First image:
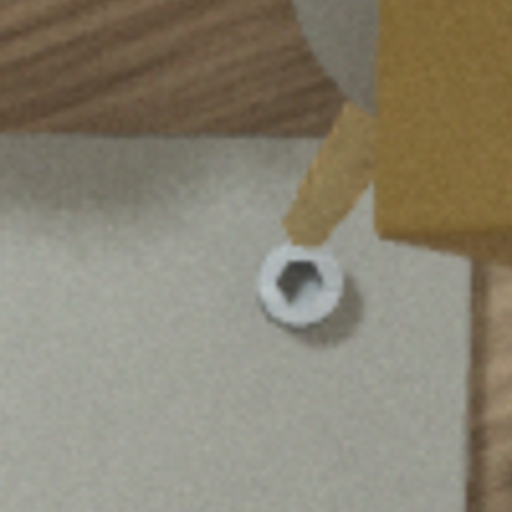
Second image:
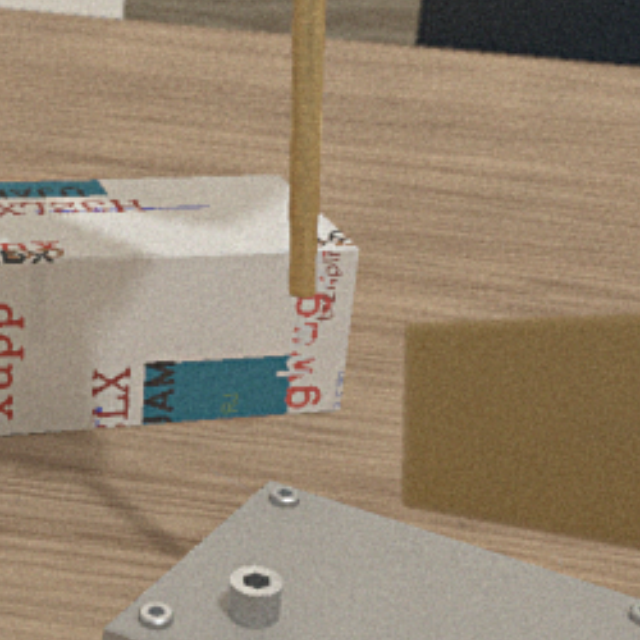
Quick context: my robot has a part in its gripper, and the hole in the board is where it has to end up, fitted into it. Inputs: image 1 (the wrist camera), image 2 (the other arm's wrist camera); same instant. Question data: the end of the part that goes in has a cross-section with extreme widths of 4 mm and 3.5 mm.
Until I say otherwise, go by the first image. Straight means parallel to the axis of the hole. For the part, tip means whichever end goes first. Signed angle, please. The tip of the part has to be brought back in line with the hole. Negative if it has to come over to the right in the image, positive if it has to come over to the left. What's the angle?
-4°
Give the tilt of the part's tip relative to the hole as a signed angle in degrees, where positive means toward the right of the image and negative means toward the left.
-4°
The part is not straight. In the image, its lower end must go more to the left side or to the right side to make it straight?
right
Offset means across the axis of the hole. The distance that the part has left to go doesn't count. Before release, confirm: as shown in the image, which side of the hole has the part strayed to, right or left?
Left
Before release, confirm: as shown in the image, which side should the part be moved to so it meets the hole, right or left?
Right
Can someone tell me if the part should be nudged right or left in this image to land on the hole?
It should be nudged right.
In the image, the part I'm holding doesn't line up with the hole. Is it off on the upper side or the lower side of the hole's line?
lower
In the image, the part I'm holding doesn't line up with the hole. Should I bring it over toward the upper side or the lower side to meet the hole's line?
upper
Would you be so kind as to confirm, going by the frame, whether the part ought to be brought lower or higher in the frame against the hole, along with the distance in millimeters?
Higher, 2 mm
